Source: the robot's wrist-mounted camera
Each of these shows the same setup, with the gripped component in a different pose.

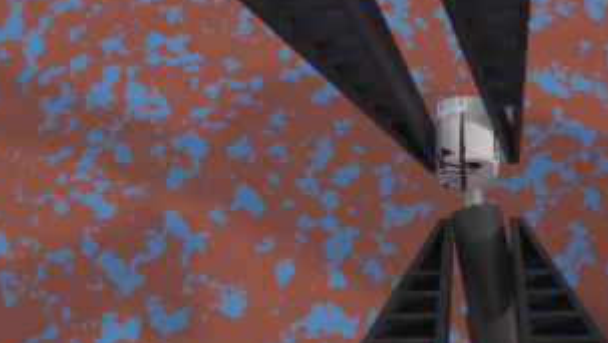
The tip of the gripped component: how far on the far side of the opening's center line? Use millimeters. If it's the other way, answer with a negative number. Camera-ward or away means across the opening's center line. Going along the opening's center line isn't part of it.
-1.0
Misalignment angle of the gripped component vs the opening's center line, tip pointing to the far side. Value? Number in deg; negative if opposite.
-1
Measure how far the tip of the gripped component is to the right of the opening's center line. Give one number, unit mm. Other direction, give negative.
-0.3
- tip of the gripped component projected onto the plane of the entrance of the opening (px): [471, 164]

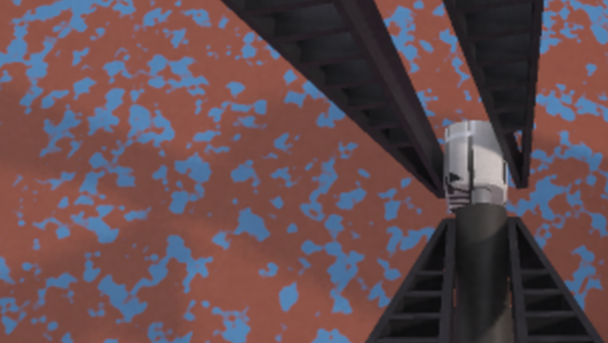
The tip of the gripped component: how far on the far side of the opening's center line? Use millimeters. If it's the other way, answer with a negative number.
0.0
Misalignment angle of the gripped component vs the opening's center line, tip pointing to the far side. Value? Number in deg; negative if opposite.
0
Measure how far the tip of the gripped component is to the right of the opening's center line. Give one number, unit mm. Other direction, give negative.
0.0
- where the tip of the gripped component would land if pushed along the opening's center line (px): [480, 190]
